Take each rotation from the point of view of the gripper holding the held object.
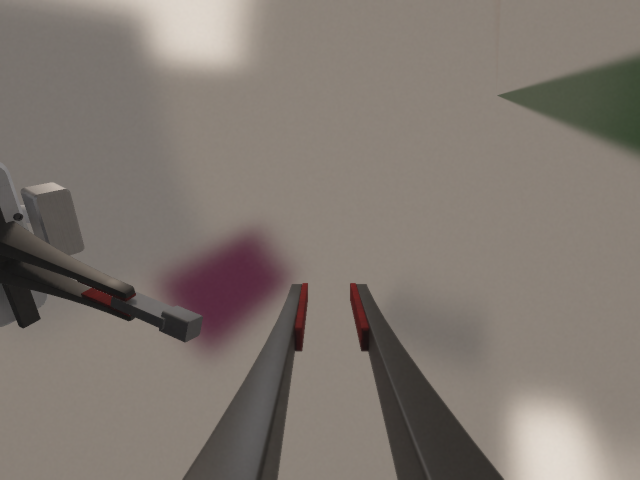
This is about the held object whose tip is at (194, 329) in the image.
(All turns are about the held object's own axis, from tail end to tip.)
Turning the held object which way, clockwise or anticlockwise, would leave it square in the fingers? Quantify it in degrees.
Clockwise, 19°
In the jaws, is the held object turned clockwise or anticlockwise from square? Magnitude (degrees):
Anticlockwise, 19°
